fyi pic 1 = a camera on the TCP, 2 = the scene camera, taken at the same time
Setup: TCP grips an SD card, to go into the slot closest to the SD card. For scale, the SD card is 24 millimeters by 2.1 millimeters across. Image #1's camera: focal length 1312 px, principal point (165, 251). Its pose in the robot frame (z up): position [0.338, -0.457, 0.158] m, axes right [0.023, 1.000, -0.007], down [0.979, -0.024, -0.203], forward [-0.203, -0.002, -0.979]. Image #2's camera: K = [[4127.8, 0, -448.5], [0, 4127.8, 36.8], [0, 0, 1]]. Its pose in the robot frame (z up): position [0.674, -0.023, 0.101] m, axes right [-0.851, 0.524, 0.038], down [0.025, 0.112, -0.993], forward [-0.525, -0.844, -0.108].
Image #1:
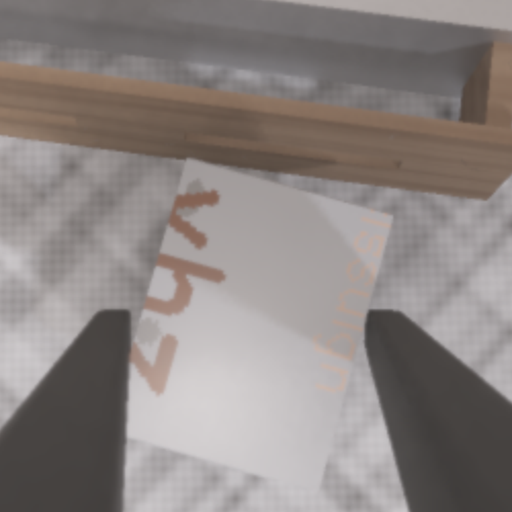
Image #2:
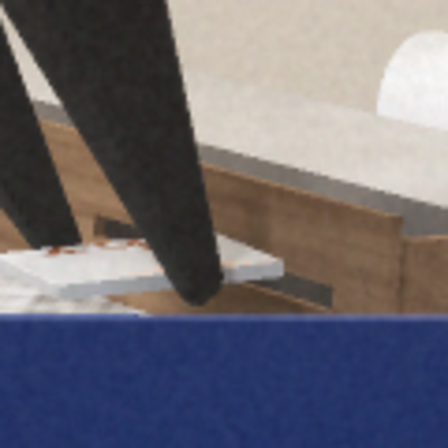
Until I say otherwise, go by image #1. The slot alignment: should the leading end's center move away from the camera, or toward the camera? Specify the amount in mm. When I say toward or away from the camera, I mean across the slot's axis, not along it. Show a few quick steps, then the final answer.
Image #1: leading end at (289, 186), slot at (292, 151)
Image #2: leading end at (248, 253), slot at (281, 284)
Let g be the gap along the axis, d the offset away from image #1's camera, and s the offset to the right in image #1
s ≈ 0.2 mm
In image #1 it looks 4.0 mm out along the axis: 0.96 g + 0.29 d = 4.0
In image #2 it looks -4.3 mm across the axis (down is positive): 0.99 d + 0.14 s = -4.3
Solving: g = 5.5 mm, d = -4.4 mm
Answer: away, 4.4 mm
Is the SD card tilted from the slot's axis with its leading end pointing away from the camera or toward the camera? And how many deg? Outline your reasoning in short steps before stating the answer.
If it were straight, the SD card would be seen about 75° from end-on
It's seen about 80° from end-on
Its back end leans 80 - 75 = 5° away from the camera, so its leading end points toward the camera
Answer: toward, 5 degrees
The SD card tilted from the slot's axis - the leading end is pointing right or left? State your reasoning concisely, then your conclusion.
Leading end at (289, 186)
30 mm back along its center line: (217, 444)
If it were straight, that would be at (256, 452)
The difference has a component of 40.0 px left
At about 9.15 px/mm, that's 40.0 / 9.15 = 4.4 mm
Its back end leans asin(4.4 / 30) = 8° that way, so its leading end points right
Answer: right
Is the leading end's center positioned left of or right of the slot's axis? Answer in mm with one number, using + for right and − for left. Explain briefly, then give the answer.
Leading end at (289, 186), slot at (292, 151)
Gap along the axis ≈ 5.5 mm
Pushed straight in, it lands at (295, 140)
Its miss has a component of 1.6 px right
Scale that way ≈ 8.7 px/mm
Offset = 1.6 / 8.7 = 0.2 mm
Answer: +0.2
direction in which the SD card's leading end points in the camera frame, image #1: [0.28, -0.96, 0.10]
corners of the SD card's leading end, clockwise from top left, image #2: (212, 230), (284, 261), (285, 276), (213, 245)
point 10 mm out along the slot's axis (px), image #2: (217, 286)
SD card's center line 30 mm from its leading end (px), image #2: (40, 275)
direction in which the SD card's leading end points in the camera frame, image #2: [0.97, -0.09, 0.24]
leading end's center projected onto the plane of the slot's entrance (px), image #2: (282, 252)
